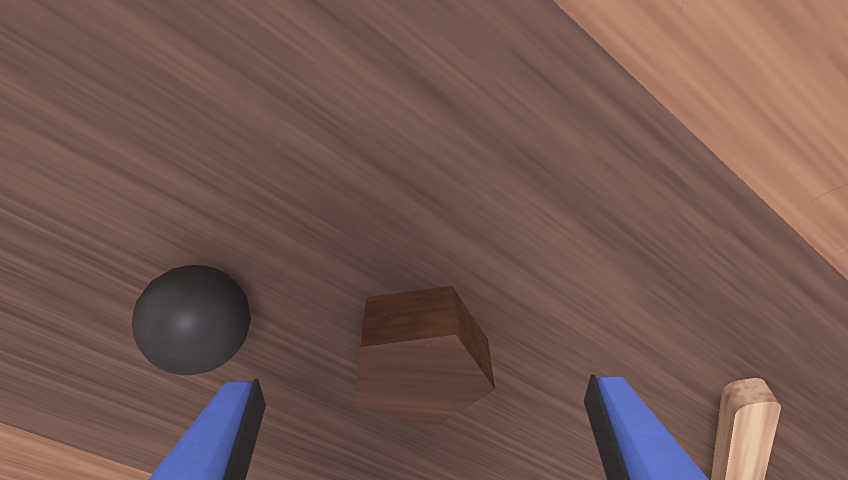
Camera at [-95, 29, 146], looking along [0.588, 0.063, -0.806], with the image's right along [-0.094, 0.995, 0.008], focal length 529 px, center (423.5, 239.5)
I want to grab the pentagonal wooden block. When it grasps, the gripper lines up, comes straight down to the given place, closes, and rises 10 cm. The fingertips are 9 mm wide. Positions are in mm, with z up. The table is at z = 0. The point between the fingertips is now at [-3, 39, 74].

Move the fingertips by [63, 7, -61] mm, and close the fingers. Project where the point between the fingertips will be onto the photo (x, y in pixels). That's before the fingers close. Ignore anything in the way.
[424, 363]

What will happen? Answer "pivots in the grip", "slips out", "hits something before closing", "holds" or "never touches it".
holds
